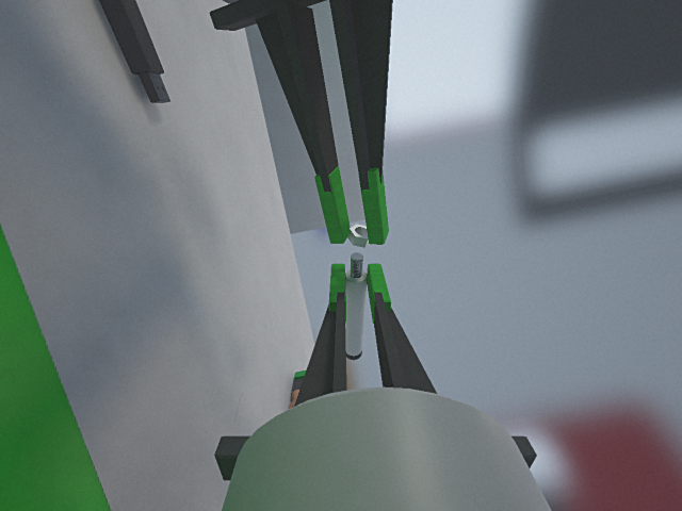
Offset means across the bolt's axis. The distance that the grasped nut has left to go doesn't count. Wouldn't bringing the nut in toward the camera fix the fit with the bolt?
Yes
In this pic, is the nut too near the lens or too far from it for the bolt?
Too far
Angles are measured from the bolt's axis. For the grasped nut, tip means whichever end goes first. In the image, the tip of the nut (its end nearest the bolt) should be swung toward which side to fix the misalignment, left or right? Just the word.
right
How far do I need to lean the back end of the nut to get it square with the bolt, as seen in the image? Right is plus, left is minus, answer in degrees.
-12°
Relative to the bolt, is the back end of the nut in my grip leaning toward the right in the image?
Yes
